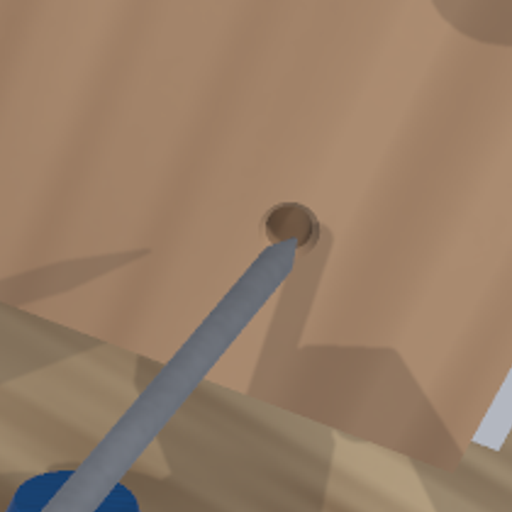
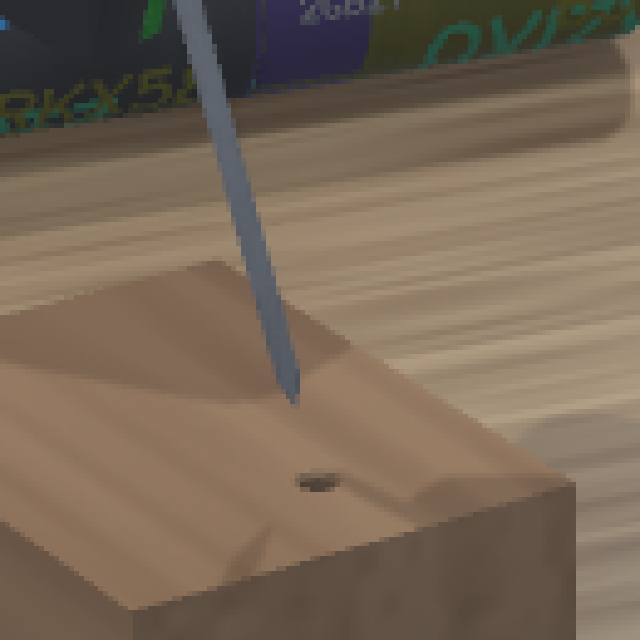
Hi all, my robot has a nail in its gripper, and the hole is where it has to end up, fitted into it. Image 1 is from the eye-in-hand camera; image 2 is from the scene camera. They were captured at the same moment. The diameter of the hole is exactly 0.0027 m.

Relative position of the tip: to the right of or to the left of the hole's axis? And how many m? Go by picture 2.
Left, 0.0015 m
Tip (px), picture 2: (295, 405)
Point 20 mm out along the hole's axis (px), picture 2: (315, 223)
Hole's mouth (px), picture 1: (289, 230)
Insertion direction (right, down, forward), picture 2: [0.03, 0.96, 0.29]
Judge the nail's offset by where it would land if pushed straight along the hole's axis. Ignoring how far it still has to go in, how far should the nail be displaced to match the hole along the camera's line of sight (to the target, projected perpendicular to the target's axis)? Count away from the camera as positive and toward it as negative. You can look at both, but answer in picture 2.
-1.2 mm
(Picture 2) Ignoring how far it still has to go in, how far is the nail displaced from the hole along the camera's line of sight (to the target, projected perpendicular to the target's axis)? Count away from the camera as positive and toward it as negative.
+1.2 mm
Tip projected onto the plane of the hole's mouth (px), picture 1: (292, 198)
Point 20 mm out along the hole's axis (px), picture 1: (297, 401)
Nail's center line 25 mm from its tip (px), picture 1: (106, 464)
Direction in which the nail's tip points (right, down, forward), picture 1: [0.37, -0.56, 0.75]
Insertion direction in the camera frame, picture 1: [0.00, -0.58, 0.82]
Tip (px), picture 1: (294, 239)
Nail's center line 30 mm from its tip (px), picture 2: (212, 95)
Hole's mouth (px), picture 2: (317, 481)
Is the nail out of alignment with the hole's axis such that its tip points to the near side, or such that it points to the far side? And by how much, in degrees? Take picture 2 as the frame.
Far side, 19°
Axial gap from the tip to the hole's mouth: 0.0054 m
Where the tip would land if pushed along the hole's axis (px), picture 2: (296, 473)
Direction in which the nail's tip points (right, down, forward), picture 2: [0.23, 0.80, 0.56]
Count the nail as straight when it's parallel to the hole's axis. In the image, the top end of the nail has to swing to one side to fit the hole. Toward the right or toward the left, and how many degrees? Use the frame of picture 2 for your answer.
Toward the right, 11°
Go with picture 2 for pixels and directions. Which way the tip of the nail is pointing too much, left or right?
It points too much to the right.
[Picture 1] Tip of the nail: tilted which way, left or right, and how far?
22° to the right
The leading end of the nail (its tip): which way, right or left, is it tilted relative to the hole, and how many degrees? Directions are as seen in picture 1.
Right, 22°
